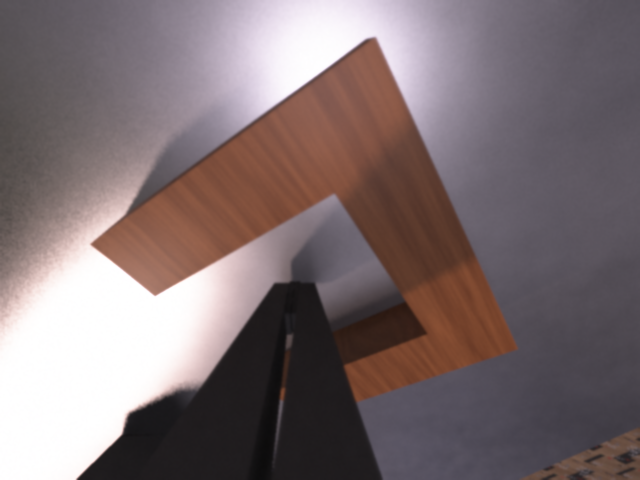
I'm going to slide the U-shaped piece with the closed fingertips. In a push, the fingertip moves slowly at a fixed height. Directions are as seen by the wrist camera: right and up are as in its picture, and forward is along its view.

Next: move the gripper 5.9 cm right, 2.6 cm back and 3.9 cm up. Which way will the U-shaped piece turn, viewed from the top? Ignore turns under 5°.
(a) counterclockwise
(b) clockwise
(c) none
c
